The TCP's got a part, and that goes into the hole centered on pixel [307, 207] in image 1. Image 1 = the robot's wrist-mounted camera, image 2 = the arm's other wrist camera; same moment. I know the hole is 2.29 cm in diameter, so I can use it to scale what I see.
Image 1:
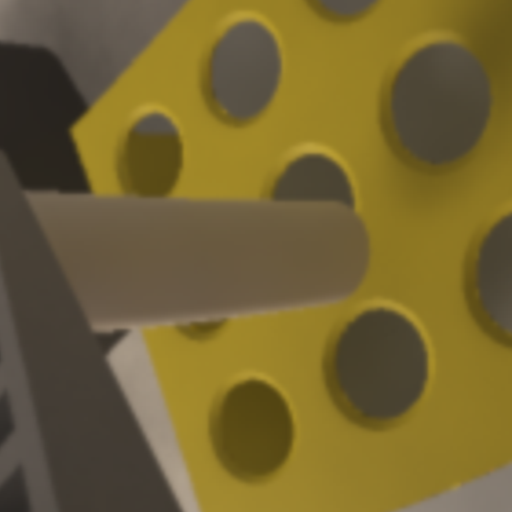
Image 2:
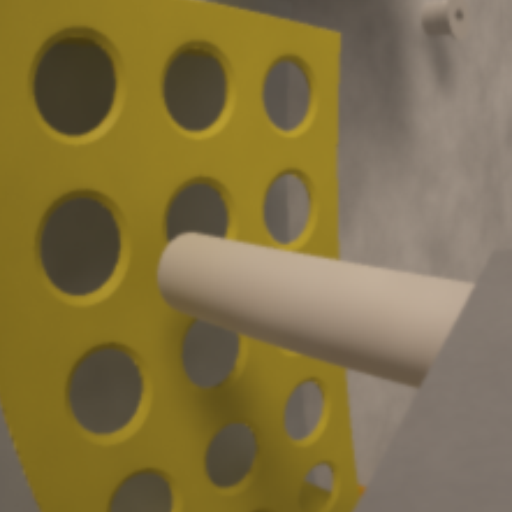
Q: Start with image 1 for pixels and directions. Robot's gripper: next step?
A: Swing the part's back end 2 degrees toward the bottom of the picture, pivoting on its leading end. Shift the part 9.4 mm toward the top of the picture and 13.7 mm further from the camera. Then slide it straight in.
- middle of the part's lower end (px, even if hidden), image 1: [330, 252]
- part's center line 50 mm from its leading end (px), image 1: [137, 262]
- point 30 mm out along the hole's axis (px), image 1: [211, 213]
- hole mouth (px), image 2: [202, 225]
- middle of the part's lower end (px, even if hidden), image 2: [187, 272]
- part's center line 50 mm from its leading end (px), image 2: [346, 314]
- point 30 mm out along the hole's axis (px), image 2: [274, 236]
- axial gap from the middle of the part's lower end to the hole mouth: 11.9 mm
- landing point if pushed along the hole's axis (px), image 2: [162, 265]
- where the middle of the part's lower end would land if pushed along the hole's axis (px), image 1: [363, 247]
